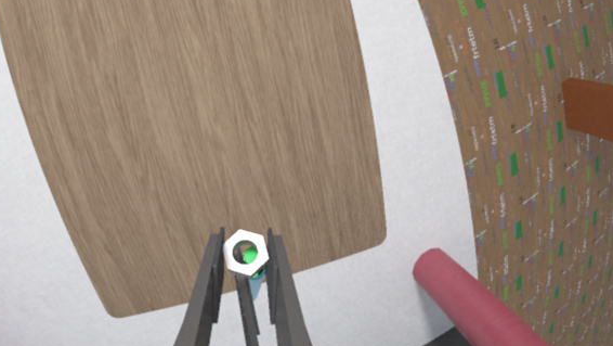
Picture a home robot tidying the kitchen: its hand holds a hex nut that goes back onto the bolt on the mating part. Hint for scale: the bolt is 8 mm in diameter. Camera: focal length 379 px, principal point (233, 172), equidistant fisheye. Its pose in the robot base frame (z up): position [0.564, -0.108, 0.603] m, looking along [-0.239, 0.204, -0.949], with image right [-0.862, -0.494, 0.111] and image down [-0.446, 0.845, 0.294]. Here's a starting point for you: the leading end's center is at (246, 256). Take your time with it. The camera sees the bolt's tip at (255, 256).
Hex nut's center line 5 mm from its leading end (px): (245, 253)
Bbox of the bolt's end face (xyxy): [244, 244, 267, 267]
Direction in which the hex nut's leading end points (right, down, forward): [0.08, 0.43, 0.90]
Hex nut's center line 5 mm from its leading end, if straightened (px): (246, 253)
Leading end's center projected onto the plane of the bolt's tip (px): (246, 258)
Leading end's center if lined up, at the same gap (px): (256, 254)
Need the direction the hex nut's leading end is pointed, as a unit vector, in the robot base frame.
[-0.48, 0.50, -0.72]
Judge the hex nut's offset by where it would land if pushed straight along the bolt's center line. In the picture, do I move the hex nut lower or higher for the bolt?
Move it higher in the picture.
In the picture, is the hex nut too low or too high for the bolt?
It's too low in the picture.
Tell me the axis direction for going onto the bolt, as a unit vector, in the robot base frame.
[-0.42, 0.52, -0.74]
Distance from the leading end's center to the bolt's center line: 3.3 mm
